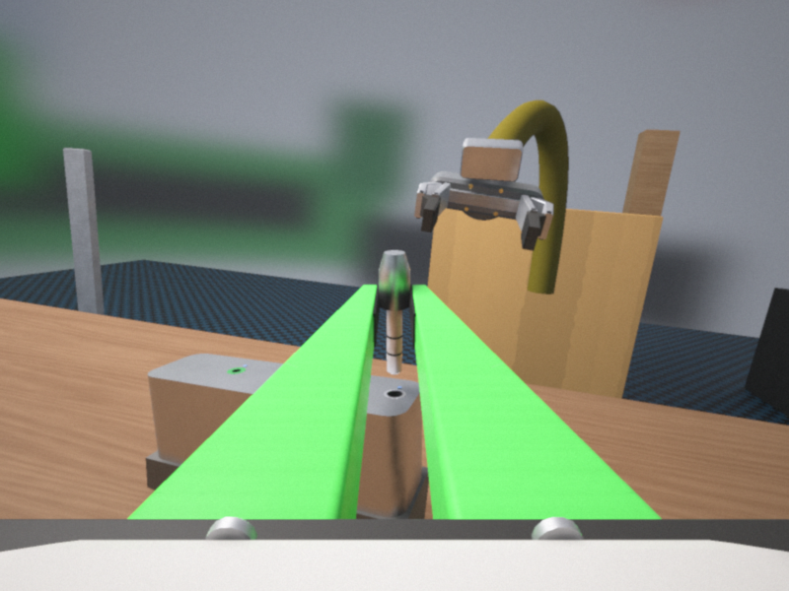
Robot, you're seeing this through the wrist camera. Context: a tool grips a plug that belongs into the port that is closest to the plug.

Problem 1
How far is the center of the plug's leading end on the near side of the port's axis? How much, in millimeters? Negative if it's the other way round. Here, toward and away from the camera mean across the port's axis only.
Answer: -5.5
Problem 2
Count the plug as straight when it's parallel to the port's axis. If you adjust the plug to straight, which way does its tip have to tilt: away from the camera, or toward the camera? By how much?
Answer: Toward the camera, 8 degrees
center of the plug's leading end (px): (394, 371)
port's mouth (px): (394, 393)
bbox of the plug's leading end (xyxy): [389, 369, 399, 374]
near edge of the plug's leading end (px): (394, 374)
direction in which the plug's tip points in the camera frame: [0.00, 0.94, 0.33]
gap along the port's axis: 7.4 mm
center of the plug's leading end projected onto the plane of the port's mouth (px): (394, 388)
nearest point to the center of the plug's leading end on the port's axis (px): (394, 377)
